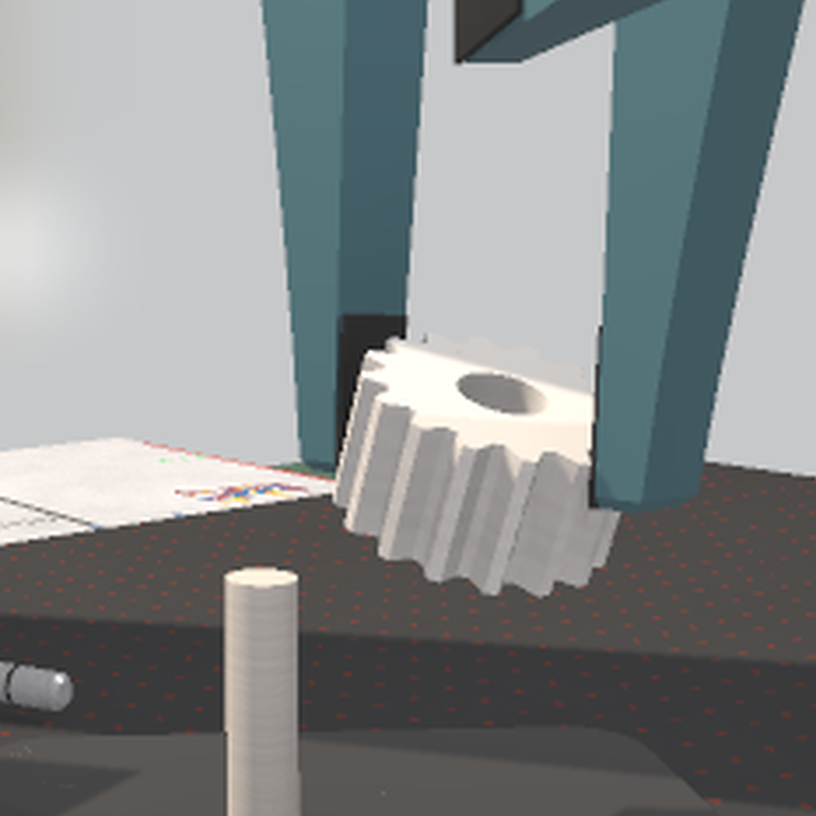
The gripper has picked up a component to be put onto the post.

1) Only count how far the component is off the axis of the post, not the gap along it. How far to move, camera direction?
7 mm toward the camera.
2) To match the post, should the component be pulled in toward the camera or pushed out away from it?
Pulled in
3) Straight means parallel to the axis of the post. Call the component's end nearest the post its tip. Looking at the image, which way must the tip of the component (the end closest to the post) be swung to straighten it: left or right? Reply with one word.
right
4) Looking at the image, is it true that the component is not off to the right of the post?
No
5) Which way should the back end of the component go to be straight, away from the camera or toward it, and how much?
Away from the camera, 18 degrees.
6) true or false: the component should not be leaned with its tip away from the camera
true
